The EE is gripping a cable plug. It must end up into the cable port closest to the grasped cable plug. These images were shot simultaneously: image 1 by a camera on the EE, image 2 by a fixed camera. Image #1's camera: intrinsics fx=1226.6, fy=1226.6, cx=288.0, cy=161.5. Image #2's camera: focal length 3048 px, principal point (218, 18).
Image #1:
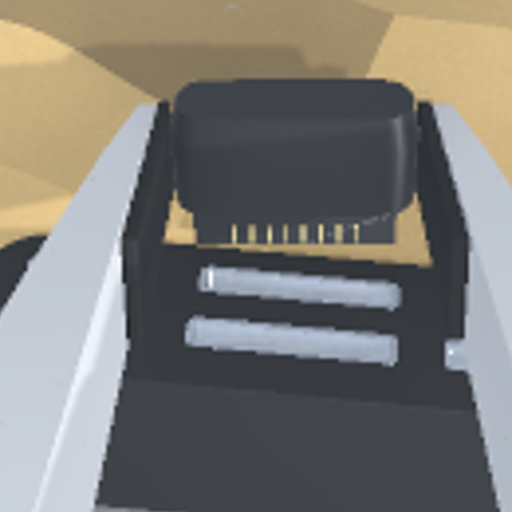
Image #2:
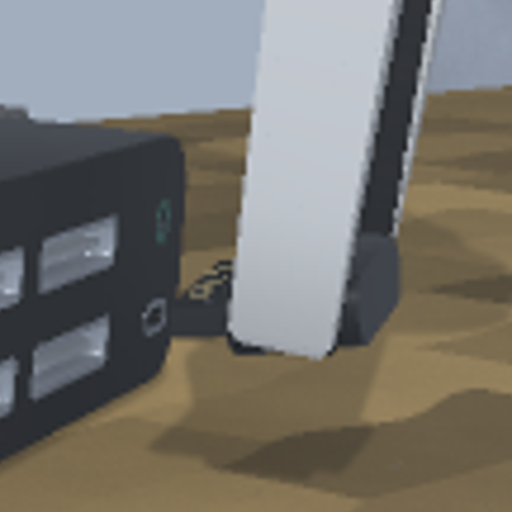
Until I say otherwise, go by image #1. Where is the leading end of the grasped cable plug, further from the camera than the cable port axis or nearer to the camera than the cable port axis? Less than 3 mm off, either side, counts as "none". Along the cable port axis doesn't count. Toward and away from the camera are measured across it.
Further
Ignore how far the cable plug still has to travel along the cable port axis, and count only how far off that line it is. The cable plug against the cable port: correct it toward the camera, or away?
toward the camera
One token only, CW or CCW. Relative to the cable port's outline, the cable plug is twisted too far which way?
CCW
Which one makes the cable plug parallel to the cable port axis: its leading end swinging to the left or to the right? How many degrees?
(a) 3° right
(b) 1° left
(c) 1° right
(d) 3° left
d
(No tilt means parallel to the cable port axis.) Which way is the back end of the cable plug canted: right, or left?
It's canted left.
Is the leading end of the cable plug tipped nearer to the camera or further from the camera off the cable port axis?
Further
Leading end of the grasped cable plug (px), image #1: (295, 235)
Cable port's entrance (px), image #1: (291, 340)
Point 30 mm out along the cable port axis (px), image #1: (302, 177)
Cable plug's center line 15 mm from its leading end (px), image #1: (294, 159)
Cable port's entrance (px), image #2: (79, 252)
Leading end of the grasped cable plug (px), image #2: (194, 299)
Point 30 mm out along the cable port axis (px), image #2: (288, 277)
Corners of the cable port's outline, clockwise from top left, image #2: (44, 248), (114, 223), (111, 257), (41, 284)
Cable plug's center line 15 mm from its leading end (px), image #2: (300, 293)
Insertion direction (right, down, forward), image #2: [-0.96, -0.09, 0.26]
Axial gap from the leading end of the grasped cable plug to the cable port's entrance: 17 mm
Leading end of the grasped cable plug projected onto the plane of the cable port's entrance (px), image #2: (78, 285)
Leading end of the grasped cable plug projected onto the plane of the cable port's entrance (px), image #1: (289, 322)
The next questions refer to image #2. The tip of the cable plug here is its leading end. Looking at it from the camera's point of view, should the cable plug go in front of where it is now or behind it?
front
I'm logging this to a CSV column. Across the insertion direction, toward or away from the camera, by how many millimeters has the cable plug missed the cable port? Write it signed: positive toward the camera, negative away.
-1
